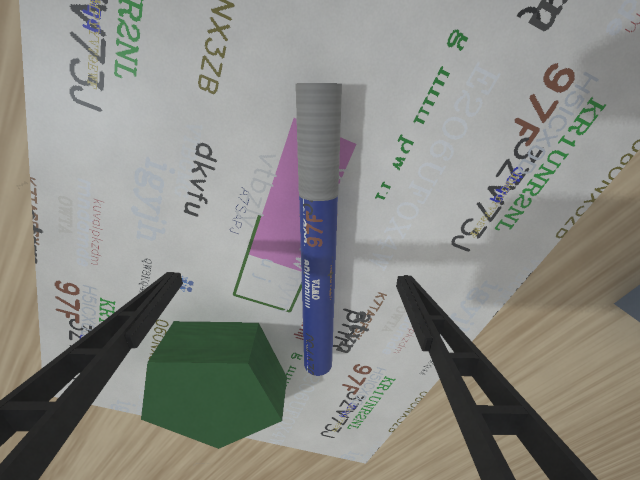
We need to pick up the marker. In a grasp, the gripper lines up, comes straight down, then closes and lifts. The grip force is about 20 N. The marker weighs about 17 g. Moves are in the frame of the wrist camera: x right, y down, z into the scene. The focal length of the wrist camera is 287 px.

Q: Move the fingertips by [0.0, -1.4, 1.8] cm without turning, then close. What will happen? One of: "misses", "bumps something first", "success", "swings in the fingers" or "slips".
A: success

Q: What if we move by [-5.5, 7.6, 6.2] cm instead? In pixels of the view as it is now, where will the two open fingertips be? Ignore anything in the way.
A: [140, 390] and [278, 391]

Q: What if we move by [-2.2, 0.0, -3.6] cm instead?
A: [33, 295] and [349, 299]

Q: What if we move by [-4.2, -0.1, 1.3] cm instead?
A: [99, 272] and [291, 274]
